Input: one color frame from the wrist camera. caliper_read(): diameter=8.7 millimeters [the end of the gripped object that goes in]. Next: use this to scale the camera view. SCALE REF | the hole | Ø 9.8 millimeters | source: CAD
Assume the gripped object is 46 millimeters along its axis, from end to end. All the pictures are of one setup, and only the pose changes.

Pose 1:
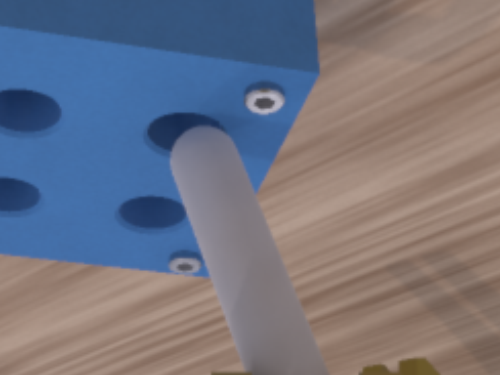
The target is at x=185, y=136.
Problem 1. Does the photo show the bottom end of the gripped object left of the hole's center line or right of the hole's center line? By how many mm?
1.1 mm right

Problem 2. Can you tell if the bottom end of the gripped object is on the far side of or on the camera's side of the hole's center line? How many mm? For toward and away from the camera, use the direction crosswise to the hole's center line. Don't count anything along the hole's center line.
1.7 mm to the camera's side

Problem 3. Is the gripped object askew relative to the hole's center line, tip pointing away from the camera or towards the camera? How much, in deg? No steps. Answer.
5° towards

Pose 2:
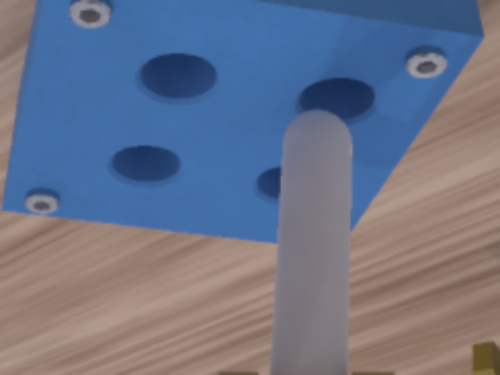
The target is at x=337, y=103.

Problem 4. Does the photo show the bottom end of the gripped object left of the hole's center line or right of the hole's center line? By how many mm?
2.6 mm left

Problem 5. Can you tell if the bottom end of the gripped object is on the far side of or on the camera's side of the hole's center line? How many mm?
0.3 mm to the camera's side

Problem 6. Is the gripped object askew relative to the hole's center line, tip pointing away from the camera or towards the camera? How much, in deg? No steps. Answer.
7° towards

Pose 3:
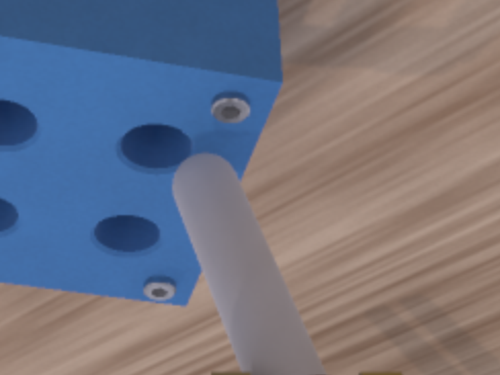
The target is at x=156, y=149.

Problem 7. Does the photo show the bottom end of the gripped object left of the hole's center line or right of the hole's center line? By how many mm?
5.3 mm right

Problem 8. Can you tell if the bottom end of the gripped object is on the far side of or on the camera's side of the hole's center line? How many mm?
0.5 mm to the camera's side

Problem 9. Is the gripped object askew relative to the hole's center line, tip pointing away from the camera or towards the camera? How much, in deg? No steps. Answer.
3° away

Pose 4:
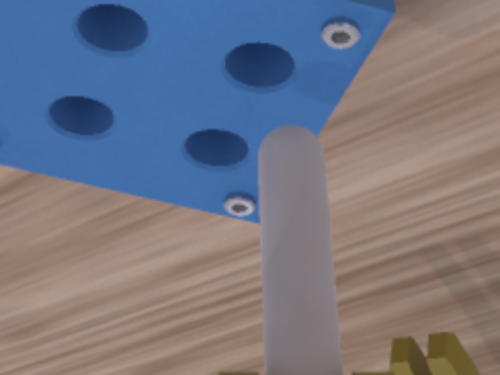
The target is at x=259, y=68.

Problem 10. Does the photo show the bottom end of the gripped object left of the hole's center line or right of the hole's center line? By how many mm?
4.5 mm right

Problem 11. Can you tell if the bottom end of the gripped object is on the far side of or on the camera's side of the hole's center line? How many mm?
0.2 mm to the far side

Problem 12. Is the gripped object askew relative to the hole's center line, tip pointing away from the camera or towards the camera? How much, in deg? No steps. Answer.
3° towards

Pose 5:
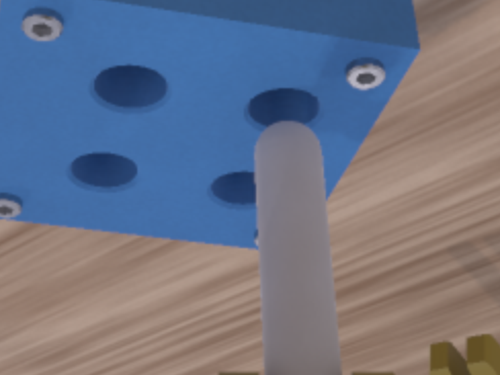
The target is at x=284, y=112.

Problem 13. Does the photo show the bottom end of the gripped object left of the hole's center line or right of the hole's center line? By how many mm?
0.2 mm right

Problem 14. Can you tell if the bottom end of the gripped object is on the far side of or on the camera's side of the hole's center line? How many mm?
2.5 mm to the camera's side

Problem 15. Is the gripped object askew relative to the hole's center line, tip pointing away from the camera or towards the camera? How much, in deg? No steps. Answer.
2° towards

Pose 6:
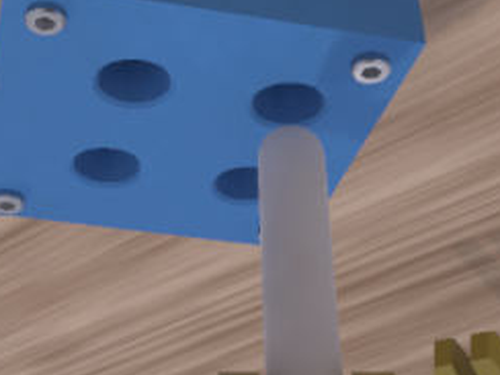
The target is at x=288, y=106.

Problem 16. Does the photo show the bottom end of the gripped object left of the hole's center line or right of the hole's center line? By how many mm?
0.0 mm

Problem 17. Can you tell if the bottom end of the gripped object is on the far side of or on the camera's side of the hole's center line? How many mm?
0.0 mm

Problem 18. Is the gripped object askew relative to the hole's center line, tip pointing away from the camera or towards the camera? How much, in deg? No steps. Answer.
0°

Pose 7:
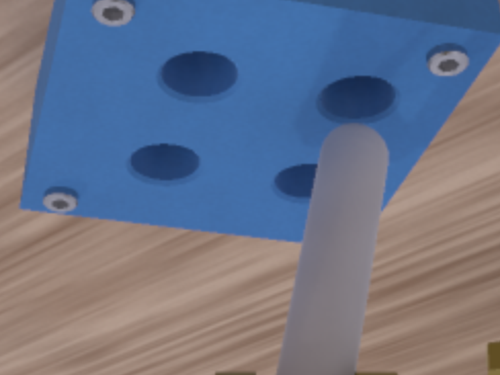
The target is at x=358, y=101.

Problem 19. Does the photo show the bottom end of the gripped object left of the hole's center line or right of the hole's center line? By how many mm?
0.3 mm left

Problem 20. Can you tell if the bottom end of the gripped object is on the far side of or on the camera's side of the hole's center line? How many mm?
2.8 mm to the far side

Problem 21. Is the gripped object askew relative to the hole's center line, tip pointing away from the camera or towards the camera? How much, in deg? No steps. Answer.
1° towards

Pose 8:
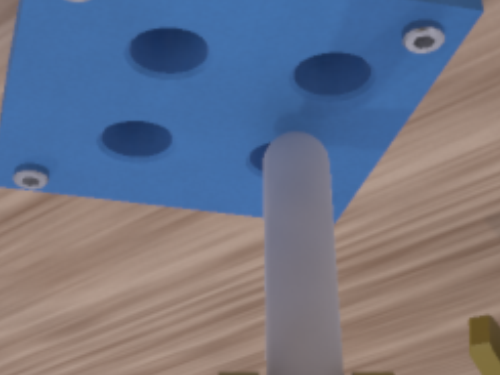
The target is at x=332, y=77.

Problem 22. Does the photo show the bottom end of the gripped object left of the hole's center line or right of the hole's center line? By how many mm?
5.4 mm left

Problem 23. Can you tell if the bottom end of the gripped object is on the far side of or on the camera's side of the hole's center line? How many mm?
11.0 mm to the far side

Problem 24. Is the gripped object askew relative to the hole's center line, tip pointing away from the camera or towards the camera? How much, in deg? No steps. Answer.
5° away
